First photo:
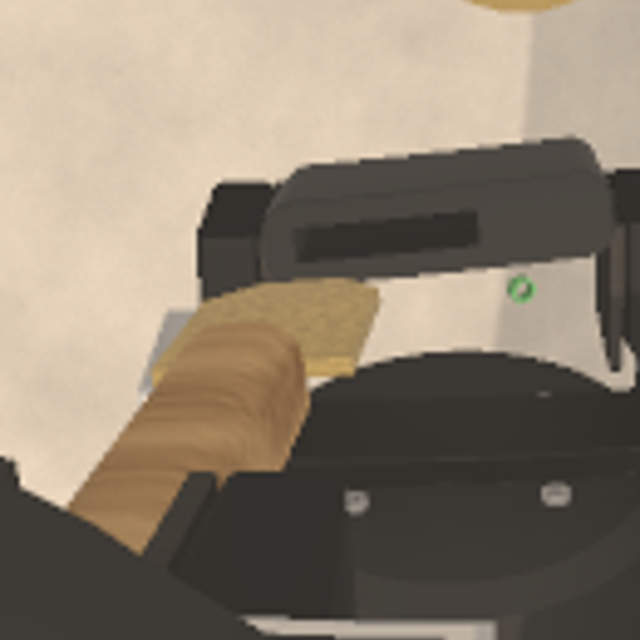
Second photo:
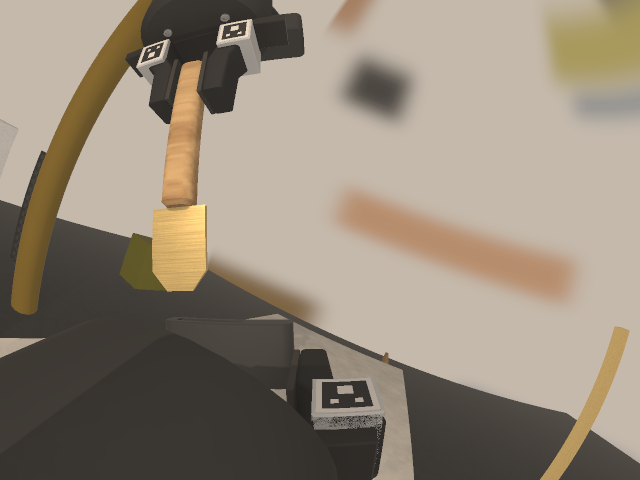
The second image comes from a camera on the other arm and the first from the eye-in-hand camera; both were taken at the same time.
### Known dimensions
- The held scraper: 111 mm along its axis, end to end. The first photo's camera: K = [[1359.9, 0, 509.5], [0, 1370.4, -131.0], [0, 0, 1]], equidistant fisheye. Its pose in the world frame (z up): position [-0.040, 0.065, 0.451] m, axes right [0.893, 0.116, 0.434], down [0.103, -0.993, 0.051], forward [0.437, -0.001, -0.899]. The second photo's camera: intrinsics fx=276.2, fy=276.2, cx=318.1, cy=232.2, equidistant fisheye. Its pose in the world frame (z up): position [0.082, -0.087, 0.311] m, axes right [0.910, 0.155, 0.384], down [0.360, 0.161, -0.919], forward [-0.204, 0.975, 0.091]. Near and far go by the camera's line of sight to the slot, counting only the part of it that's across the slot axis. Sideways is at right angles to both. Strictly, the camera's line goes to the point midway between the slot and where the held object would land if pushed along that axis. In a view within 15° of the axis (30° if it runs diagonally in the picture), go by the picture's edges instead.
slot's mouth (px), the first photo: [386, 237]
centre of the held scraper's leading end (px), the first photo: [301, 284]
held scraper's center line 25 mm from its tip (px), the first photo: [265, 346]
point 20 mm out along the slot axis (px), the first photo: [376, 277]
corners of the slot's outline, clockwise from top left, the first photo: [291, 228], [476, 209], [481, 245], [296, 263]
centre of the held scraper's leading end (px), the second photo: [180, 291]
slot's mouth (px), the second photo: [209, 320]
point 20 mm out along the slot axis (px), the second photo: [208, 270]
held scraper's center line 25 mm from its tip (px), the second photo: [178, 229]
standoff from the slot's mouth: 11.6 mm
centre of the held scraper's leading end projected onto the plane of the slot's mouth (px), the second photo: [181, 319]
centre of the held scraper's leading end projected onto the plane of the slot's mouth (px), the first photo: [311, 261]
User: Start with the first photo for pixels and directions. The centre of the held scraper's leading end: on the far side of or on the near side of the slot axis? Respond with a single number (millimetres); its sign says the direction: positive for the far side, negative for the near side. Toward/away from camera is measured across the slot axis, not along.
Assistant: +7.2
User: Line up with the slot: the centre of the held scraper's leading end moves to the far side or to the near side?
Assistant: near side
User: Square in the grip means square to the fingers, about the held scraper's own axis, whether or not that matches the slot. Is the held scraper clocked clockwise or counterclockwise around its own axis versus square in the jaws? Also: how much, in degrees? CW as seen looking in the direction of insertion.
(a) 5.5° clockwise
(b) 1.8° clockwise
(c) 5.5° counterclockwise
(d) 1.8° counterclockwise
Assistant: c
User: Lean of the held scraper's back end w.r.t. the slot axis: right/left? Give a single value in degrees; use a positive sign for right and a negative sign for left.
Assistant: -2.7
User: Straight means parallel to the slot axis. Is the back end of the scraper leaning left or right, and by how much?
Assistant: Left, 2.7°
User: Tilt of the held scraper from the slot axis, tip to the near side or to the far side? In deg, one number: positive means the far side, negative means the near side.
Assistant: -1.4
